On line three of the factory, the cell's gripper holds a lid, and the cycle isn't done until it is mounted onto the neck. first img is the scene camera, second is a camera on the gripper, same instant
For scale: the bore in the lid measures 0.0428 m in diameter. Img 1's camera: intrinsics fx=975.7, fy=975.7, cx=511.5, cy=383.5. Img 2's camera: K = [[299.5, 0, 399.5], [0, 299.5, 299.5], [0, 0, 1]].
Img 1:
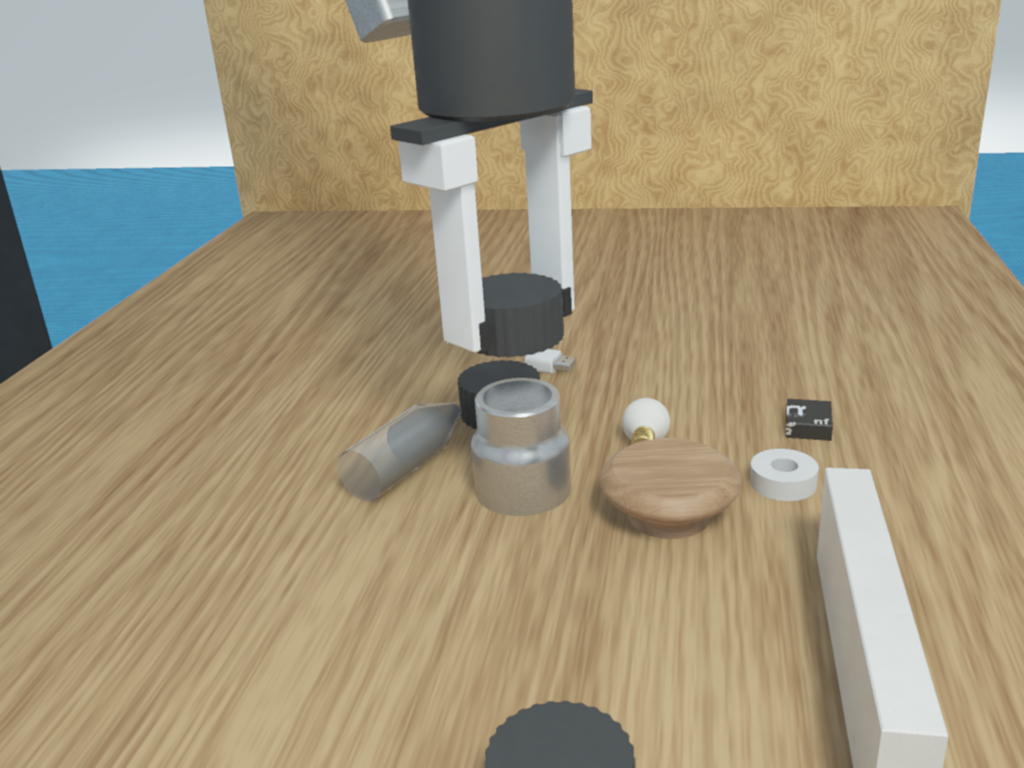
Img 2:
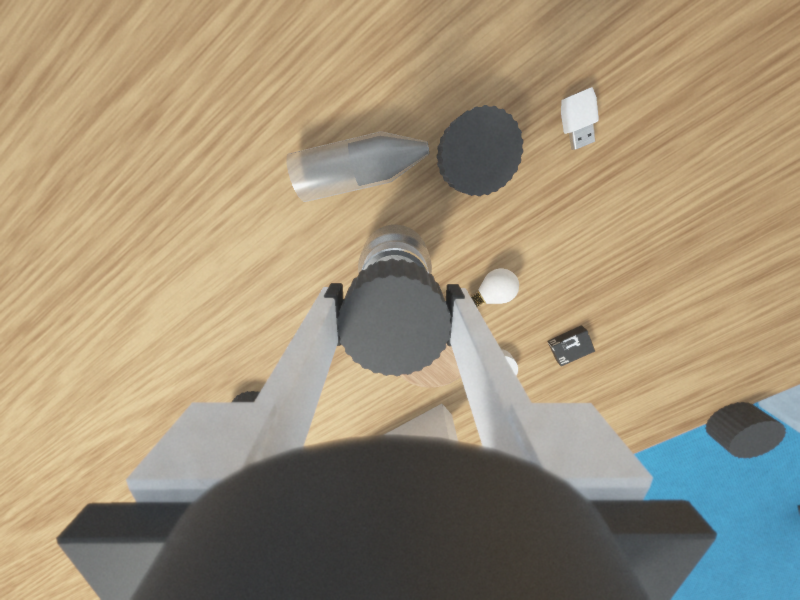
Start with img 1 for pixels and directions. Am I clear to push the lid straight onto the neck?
Yes. It's lined up and straight, so push it straight on.
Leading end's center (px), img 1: (513, 336)
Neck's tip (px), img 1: (517, 395)
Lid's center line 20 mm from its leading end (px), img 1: (510, 297)
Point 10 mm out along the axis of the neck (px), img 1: (516, 377)
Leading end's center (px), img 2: (394, 306)
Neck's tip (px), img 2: (394, 283)
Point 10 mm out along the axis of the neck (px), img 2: (394, 289)
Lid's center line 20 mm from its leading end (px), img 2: (394, 325)
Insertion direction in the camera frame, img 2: [-0.01, -0.41, 0.91]
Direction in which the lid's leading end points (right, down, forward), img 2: [-0.01, -0.40, 0.91]
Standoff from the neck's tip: 31.4 mm
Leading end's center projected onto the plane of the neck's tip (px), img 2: (394, 283)
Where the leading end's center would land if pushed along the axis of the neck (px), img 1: (517, 395)
